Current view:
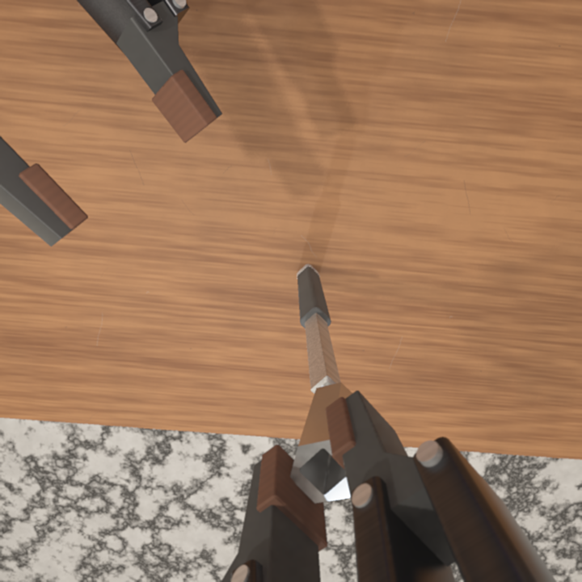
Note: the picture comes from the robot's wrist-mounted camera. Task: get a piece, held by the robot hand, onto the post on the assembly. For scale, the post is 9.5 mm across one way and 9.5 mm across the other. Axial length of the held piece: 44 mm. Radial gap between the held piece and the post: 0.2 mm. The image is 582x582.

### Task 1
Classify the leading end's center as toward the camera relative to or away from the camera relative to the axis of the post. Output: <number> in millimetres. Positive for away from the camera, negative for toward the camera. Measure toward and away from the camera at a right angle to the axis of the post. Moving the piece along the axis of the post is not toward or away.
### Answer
-1.3
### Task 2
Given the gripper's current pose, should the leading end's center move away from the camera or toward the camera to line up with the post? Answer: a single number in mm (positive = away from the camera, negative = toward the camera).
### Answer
1.3
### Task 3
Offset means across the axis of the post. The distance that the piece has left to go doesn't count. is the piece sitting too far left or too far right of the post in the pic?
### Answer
too far right
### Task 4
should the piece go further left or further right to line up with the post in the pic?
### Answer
further left
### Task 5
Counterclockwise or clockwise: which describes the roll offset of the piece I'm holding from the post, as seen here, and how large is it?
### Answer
Counterclockwise, 3°.
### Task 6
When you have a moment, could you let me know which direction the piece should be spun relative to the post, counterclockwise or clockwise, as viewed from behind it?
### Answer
Clockwise
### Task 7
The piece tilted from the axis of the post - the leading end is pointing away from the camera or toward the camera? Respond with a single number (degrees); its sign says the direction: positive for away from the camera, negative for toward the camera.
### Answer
11
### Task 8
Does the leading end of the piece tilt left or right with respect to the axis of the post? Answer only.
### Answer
Right
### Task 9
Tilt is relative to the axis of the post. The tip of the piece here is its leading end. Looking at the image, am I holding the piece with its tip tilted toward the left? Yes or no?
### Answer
No
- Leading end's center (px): (334, 405)
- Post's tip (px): (327, 391)
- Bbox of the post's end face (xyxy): [313, 379, 340, 403]
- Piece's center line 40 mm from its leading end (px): (325, 463)
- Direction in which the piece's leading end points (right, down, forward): [0.17, -0.13, 0.98]
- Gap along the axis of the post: 12.7 mm
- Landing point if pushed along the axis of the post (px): (331, 388)
